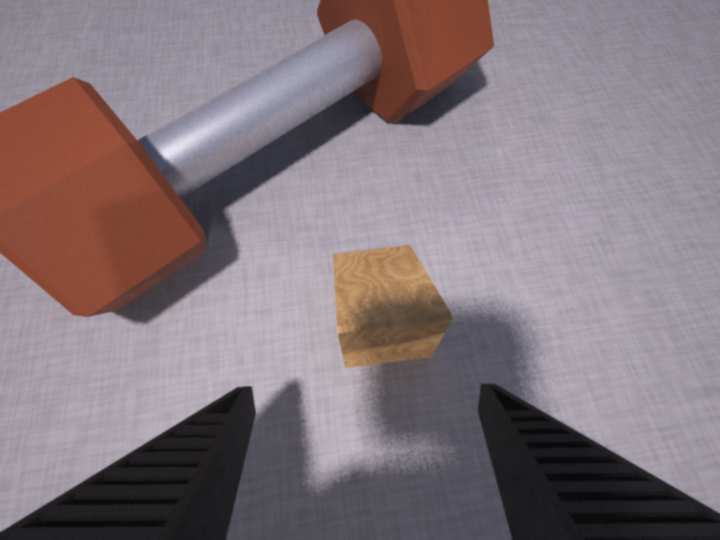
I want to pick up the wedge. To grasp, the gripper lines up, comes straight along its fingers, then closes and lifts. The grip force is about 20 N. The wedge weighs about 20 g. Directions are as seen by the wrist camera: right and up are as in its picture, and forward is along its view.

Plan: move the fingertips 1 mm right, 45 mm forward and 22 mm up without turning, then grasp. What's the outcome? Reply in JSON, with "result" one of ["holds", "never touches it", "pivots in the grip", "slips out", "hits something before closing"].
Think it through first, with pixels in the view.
Open fingertips: [288, 298] and [445, 296]
Their height above the table: 10 mm
Way in: clear.
The fingers overlap it by 33 mm from their tips.
Width at the pads: 31 mm
Once gripped, the pads press on it head-on.
Weight: about 20 g
Center of mass: [383, 306]
The pads can hold that.
Answer: {"result": "holds"}
